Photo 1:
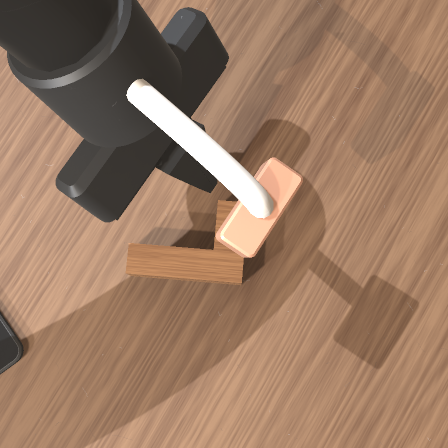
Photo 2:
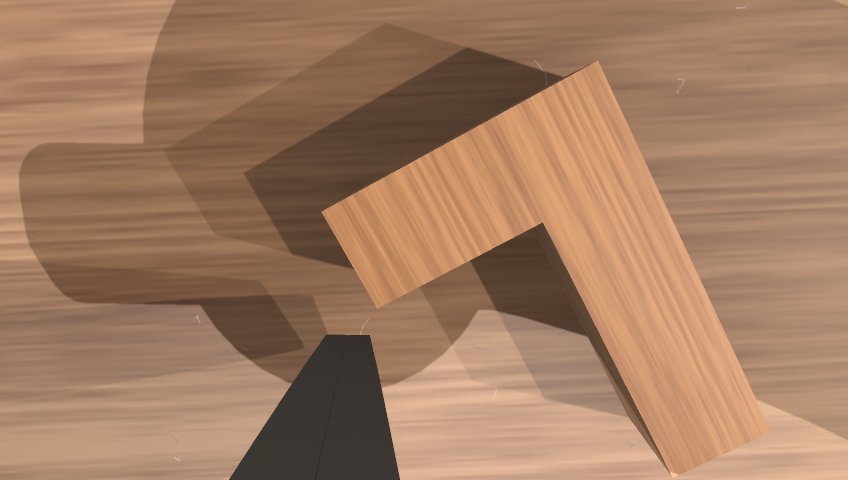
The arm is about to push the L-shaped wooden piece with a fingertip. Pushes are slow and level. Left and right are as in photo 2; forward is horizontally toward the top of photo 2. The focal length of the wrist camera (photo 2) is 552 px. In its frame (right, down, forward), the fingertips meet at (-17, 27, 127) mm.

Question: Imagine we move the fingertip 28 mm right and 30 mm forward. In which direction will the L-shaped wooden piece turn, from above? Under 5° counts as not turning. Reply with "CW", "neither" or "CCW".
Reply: CW
